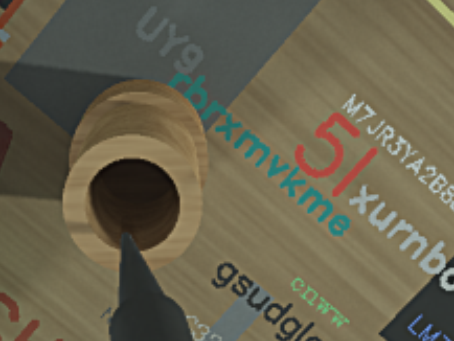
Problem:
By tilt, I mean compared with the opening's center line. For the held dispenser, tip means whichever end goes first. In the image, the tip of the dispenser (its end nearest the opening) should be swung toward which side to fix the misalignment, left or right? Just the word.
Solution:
right
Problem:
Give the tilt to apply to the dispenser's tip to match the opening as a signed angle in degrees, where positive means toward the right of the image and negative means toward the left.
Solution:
+6°
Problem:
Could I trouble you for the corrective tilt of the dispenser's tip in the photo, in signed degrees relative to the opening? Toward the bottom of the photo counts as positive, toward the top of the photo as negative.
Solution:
+4°
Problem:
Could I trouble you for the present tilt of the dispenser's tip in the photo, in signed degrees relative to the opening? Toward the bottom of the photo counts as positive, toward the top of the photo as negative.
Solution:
-4°
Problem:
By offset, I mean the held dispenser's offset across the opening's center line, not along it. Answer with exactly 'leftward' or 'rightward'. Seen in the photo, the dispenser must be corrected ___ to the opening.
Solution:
rightward
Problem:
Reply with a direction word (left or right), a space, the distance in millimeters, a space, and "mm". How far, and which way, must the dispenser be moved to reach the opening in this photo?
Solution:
right 1 mm
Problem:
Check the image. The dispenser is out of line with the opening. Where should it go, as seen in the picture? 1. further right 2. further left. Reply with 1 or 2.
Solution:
1
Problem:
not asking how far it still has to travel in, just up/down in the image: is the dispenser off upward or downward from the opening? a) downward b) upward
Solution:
a
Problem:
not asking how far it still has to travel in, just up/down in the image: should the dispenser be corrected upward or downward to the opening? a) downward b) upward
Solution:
b
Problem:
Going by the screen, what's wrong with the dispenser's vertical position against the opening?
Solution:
It's low
